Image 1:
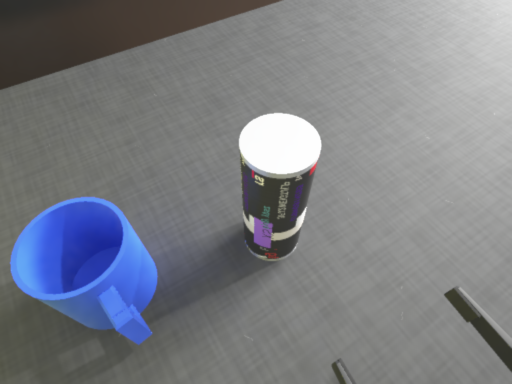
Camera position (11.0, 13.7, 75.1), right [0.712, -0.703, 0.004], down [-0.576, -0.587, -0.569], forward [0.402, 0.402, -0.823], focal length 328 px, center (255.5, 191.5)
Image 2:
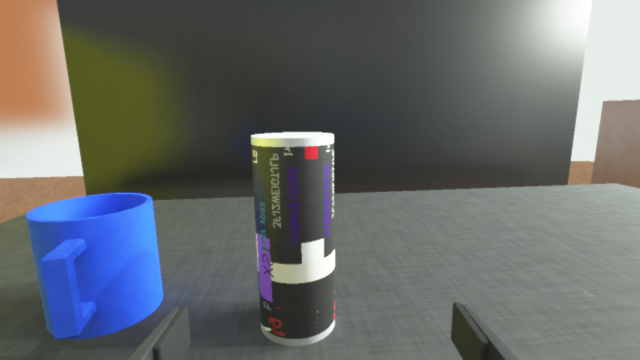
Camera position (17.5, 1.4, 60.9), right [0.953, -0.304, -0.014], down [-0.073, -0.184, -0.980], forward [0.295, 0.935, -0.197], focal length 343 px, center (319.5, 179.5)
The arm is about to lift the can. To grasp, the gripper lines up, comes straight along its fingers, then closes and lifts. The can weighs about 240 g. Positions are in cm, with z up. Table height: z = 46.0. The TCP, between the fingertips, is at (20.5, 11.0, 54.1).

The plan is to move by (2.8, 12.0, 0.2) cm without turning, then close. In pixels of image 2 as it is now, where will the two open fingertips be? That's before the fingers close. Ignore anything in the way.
(242, 211) and (369, 209)

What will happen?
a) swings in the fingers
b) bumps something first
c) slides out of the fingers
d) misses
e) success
e

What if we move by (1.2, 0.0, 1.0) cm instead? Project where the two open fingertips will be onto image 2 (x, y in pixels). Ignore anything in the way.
(226, 289) and (484, 285)

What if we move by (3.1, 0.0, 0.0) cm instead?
(282, 307) and (524, 303)

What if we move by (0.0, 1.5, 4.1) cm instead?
(181, 192) and (429, 189)

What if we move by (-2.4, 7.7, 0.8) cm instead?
(147, 233) and (314, 230)

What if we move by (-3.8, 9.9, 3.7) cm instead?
(119, 172) and (277, 169)

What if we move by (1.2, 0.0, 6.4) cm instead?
(212, 127) and (496, 123)

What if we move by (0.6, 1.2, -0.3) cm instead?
(210, 309) and (443, 305)
